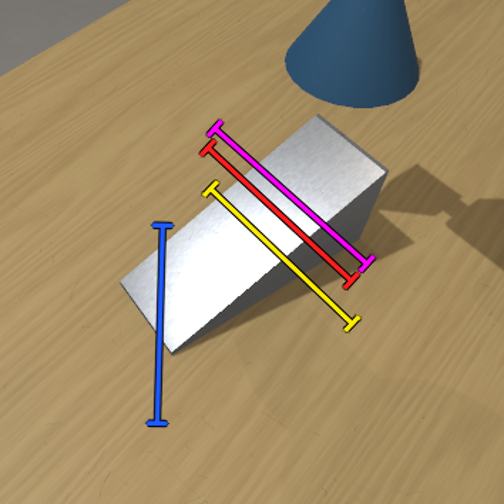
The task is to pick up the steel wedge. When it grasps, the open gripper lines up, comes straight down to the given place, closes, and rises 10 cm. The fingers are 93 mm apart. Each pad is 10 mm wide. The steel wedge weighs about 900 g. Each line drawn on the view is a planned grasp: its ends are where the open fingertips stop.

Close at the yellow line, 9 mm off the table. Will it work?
Yes.
